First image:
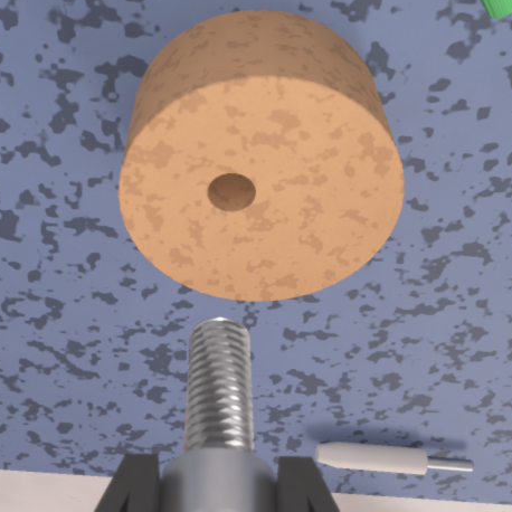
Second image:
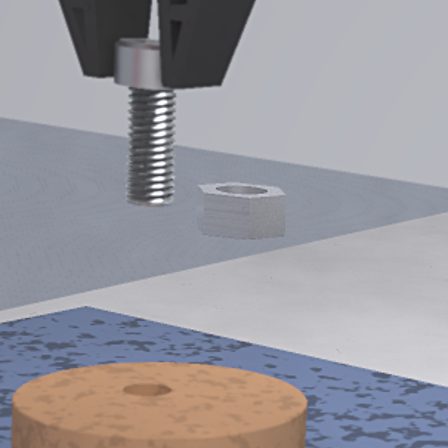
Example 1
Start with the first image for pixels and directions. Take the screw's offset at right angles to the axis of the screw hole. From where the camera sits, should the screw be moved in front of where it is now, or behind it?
behind
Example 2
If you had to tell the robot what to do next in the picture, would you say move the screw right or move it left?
I'd say move it right.
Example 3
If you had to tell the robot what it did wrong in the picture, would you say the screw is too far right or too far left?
I'd say it's too far left.
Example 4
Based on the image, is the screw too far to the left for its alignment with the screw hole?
Yes
